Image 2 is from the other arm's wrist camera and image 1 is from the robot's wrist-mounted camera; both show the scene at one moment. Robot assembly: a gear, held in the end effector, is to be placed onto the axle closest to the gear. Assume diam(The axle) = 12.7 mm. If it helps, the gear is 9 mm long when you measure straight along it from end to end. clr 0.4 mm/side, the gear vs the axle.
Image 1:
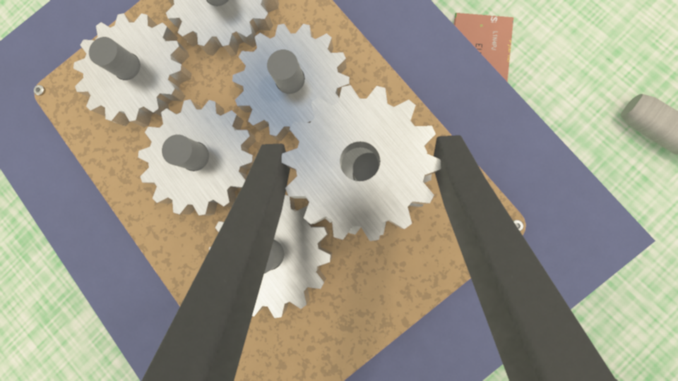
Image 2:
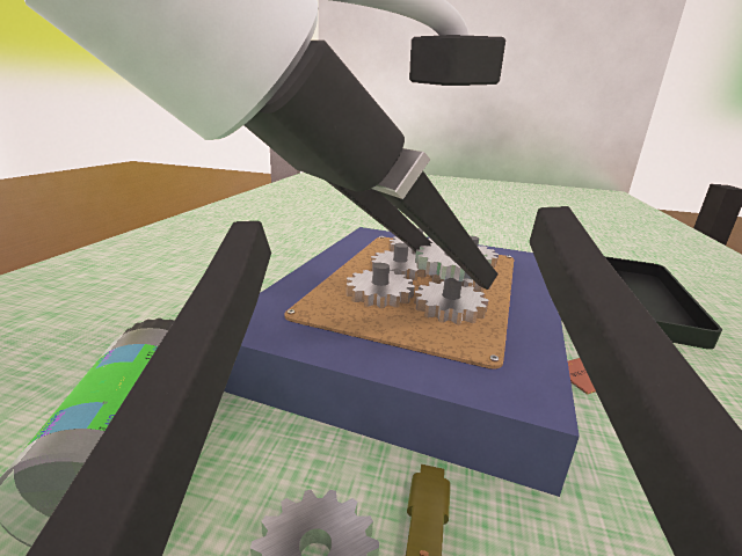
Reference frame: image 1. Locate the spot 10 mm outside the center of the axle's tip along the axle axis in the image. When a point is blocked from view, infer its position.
(369, 164)

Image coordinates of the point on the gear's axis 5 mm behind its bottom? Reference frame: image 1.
(359, 163)

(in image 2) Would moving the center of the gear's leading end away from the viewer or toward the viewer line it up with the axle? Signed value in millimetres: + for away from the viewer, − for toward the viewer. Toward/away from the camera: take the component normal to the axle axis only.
-2.4

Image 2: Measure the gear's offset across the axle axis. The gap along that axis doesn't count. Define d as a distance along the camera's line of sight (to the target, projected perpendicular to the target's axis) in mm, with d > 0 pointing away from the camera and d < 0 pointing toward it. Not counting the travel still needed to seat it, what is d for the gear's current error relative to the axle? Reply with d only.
2.4

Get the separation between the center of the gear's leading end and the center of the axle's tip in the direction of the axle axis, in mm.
7.9 mm

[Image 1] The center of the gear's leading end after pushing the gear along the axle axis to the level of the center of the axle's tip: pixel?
(360, 169)

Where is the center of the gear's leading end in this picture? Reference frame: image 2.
(451, 266)

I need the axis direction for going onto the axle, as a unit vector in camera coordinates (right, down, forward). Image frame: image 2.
[-0.05, 0.92, 0.39]

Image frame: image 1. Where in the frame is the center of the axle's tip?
(369, 168)

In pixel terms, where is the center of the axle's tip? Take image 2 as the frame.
(453, 278)

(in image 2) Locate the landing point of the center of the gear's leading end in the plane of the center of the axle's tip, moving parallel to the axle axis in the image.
(450, 276)

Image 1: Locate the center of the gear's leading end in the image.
(359, 166)

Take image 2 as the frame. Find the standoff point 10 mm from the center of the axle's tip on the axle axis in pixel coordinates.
(455, 265)

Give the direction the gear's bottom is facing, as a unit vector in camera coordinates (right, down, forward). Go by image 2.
[-0.06, 0.92, 0.39]

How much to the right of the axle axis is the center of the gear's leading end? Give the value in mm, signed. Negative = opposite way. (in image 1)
-3.5
